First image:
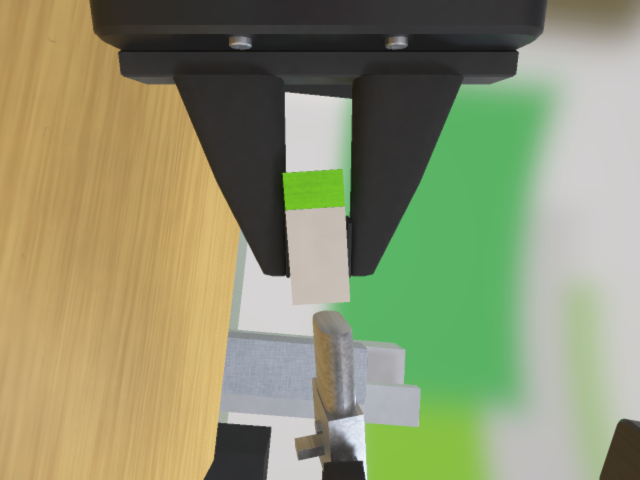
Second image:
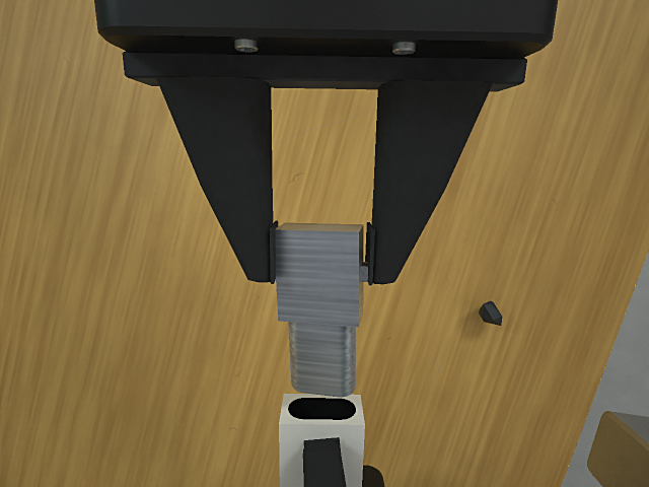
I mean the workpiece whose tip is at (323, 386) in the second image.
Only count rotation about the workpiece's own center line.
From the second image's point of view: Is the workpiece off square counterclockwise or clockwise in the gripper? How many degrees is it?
Clockwise, 12°
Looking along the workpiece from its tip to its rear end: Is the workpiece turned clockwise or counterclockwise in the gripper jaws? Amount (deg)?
Counterclockwise, 12°
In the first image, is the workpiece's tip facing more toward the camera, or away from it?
Toward
